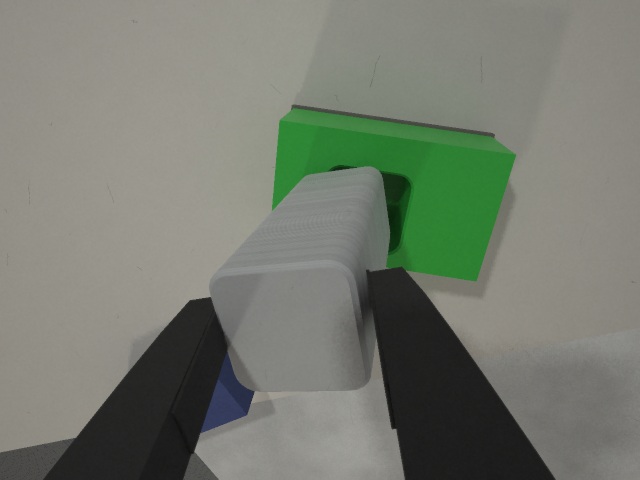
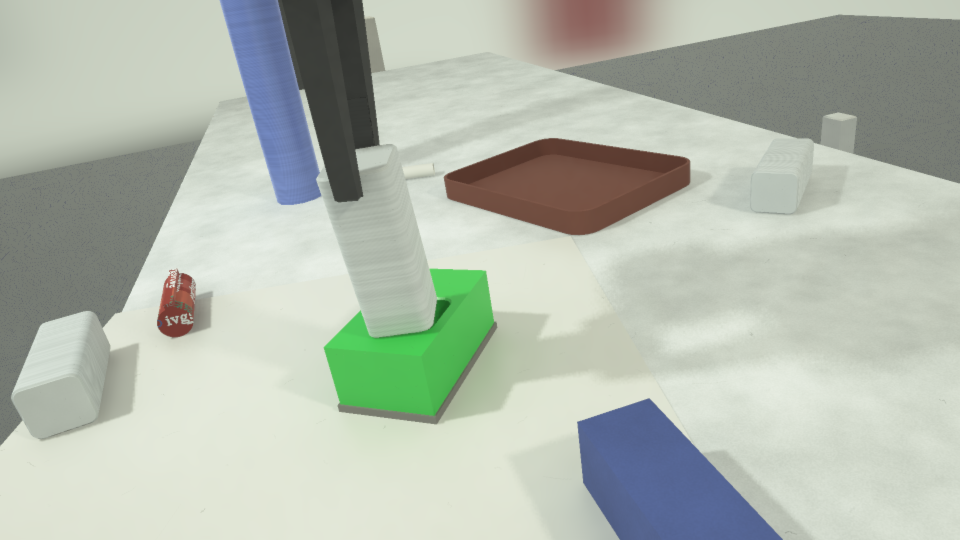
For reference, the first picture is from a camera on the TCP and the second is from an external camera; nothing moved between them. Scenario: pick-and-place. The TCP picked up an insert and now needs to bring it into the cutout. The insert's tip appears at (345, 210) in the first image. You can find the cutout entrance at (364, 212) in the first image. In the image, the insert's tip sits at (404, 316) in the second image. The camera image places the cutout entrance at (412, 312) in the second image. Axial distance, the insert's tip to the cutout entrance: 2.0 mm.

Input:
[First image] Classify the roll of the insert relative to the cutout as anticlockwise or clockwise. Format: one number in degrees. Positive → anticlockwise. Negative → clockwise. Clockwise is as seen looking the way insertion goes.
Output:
+18
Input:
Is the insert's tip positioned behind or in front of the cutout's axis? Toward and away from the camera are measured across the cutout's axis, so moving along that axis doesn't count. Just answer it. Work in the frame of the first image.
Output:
in front
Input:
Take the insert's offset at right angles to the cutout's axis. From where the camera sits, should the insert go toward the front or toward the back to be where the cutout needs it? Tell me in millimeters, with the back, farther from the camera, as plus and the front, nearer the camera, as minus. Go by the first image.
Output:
+1 mm
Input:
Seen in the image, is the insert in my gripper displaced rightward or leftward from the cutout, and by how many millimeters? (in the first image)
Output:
Leftward, 8 mm
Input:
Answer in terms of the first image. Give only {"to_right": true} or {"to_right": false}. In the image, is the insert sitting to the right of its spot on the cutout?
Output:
{"to_right": false}
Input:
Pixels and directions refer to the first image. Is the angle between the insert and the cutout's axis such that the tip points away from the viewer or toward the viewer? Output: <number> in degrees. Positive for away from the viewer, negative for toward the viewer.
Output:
+1
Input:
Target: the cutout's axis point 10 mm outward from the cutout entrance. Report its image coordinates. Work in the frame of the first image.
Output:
(364, 221)
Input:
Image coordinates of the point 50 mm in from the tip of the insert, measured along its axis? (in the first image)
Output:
(320, 263)
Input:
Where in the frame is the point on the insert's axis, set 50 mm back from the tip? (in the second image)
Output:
(378, 231)
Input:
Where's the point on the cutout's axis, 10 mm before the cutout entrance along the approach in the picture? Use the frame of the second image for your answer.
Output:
(408, 296)
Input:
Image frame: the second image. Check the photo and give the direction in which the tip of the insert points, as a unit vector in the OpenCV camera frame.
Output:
[0.18, 0.84, 0.51]
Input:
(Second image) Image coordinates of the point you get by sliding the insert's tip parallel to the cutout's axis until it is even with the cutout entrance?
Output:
(405, 320)
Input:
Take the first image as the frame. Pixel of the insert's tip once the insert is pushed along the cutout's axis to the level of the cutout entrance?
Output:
(345, 208)
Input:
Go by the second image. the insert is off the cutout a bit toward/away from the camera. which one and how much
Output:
toward, 6 mm
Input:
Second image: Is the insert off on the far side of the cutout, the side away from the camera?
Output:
No
